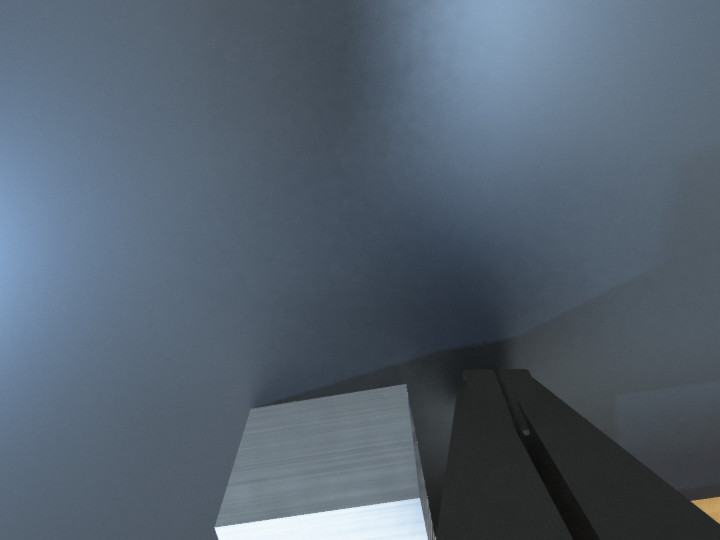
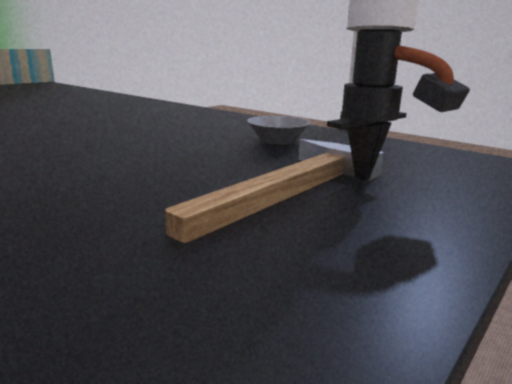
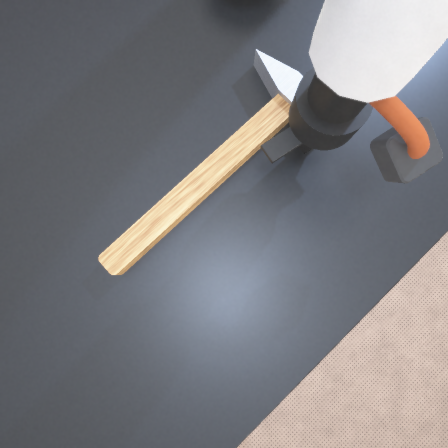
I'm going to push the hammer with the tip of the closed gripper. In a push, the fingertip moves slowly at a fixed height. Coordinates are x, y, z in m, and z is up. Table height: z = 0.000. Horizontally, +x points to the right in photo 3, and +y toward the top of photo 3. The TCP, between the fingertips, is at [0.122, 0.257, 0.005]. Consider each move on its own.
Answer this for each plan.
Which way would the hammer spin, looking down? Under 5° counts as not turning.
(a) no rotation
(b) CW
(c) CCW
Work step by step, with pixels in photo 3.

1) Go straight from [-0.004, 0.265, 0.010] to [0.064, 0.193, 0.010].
Center of mass: [285, 109]
Path: [188, 138] to [251, 203]
Looking along the push, its line passes 0.097 m right of the center of mass.
Pushing on the right turns it counterclockwise.
Answer: c

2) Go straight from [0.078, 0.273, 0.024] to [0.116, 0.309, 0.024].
Center of mass: [285, 109]
Path: [265, 124] to [301, 92]
The line of the push goes through the center of mass.
That leaves almost no lever to turn it.
Answer: a
